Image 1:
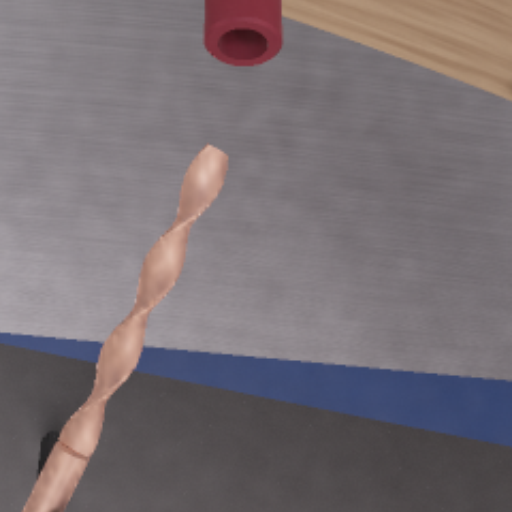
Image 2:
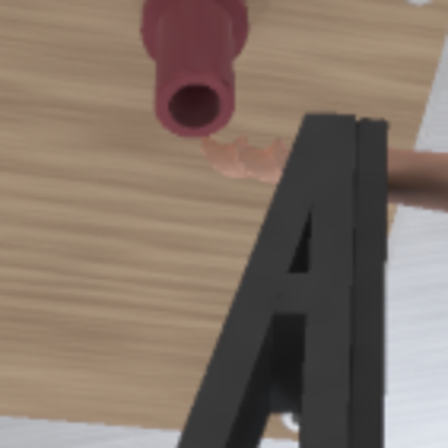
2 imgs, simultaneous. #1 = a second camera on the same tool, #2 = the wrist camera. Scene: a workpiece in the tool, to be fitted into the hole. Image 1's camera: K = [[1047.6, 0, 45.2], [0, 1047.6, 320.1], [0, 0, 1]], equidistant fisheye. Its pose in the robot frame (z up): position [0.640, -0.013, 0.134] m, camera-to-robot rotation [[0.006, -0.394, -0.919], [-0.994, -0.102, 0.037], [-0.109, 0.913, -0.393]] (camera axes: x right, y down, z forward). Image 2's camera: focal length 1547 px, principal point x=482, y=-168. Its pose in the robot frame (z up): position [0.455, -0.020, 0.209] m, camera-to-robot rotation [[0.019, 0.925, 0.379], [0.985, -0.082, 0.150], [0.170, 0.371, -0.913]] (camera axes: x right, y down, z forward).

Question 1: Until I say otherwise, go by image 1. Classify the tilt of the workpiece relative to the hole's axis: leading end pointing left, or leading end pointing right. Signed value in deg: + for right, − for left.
23
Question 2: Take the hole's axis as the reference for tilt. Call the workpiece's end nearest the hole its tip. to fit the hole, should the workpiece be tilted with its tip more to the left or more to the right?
left
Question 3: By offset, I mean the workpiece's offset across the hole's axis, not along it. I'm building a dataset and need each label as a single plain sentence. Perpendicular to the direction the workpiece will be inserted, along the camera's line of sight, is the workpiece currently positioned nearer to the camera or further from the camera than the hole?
It is positioned further from the camera.
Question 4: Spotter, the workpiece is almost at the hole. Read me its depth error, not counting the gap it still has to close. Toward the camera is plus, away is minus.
-1.9 mm
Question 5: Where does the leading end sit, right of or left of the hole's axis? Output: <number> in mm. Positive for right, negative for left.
-2.6
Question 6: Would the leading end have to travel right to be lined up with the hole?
yes
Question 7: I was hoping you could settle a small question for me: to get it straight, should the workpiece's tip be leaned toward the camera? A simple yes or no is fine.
No
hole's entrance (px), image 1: x=243, y=44
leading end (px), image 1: x=217, y=150
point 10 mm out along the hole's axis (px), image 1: x=242, y=116
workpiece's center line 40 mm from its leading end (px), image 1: x=58, y=479
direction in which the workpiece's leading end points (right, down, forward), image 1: [0.43, -0.90, -0.11]
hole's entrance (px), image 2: x=195, y=106
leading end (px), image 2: x=215, y=153
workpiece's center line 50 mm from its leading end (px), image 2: x=424, y=179
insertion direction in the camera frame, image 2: [-0.17, -0.37, 0.91]
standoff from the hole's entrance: 13.3 mm
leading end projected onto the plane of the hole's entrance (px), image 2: x=213, y=86
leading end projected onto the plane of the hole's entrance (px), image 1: x=220, y=54
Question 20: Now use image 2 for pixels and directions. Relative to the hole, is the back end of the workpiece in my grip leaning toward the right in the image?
Yes
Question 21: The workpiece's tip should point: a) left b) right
b
